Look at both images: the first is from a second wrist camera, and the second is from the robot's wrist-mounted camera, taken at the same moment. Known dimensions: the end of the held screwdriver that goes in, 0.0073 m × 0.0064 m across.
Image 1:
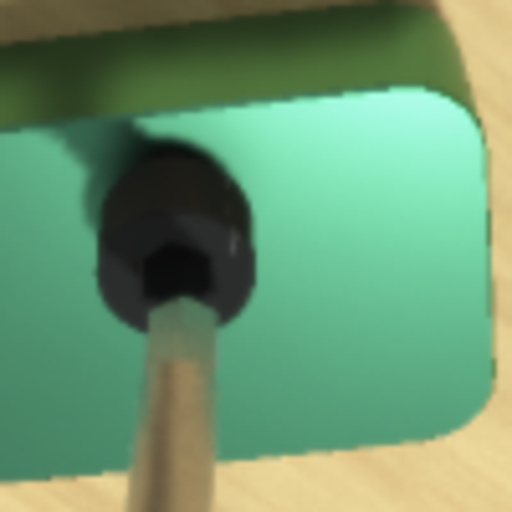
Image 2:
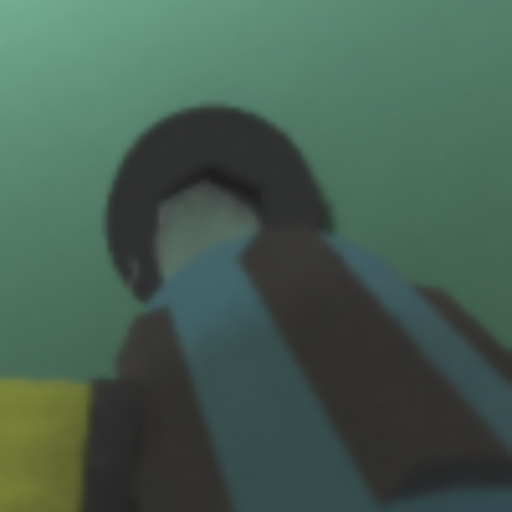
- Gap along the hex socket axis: 7.5 mm
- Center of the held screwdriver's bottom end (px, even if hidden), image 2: (202, 231)
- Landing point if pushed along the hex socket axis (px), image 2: (202, 220)
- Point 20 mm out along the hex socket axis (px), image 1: (175, 408)
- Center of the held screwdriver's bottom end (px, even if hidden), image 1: (184, 324)
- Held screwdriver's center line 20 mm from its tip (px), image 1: (172, 465)
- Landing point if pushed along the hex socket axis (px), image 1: (183, 278)
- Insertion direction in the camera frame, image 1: [-0.04, -0.55, 0.84]
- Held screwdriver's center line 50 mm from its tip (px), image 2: (250, 326)
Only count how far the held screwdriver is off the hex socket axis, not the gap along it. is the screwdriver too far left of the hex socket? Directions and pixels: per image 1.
no
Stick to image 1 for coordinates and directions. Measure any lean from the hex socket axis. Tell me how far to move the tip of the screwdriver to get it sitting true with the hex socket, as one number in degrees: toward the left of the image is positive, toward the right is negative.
3.0°
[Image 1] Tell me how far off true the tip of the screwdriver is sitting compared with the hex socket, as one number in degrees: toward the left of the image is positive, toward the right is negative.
-3.0°
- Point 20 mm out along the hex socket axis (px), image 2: (214, 253)
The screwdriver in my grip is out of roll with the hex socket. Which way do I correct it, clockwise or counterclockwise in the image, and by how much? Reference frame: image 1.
Counterclockwise, by 6.7°.
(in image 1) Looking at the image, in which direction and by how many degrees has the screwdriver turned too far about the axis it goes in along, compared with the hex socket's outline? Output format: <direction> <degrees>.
clockwise 6.7
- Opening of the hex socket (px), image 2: (213, 223)
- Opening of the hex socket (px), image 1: (175, 277)
